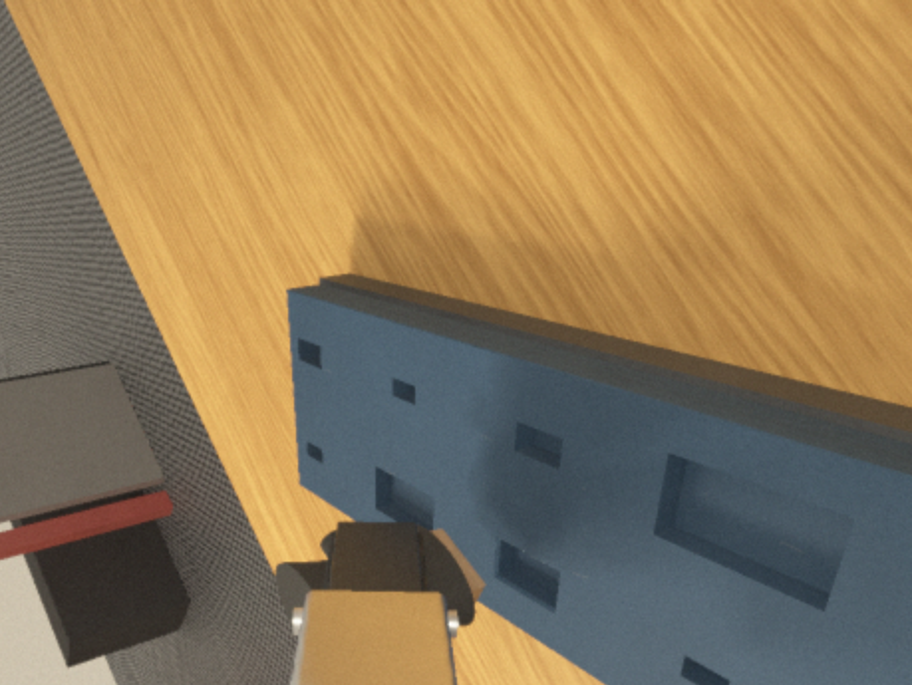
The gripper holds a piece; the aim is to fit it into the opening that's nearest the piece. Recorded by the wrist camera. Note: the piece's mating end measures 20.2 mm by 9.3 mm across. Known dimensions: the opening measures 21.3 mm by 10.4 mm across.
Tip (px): [458, 567]
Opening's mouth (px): [525, 574]
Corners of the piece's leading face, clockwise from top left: [443, 529], [486, 584], [473, 606], [433, 552]
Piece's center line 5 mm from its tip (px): [443, 572]
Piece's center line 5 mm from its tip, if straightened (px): [443, 573]
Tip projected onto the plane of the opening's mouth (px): [494, 555]

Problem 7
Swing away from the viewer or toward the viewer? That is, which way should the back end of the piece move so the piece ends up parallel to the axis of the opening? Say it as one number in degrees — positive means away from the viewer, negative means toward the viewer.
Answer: +2

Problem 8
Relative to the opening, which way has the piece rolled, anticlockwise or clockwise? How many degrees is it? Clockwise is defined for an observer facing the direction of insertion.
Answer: Clockwise, 25°

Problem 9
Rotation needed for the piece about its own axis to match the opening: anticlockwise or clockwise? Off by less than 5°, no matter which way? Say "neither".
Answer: Anticlockwise

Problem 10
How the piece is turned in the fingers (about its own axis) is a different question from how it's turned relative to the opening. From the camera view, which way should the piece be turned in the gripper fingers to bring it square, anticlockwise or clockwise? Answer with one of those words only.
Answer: anticlockwise

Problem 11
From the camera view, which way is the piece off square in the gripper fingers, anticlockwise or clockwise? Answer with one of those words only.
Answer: clockwise

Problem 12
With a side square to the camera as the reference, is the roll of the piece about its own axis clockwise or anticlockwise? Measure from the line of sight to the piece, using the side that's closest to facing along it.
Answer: Anticlockwise

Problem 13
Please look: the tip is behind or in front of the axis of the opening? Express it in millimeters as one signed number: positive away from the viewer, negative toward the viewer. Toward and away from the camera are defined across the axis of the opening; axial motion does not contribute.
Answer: +9.0

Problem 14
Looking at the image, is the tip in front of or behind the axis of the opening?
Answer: Behind

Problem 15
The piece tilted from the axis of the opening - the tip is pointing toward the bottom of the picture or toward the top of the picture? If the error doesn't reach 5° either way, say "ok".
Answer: ok
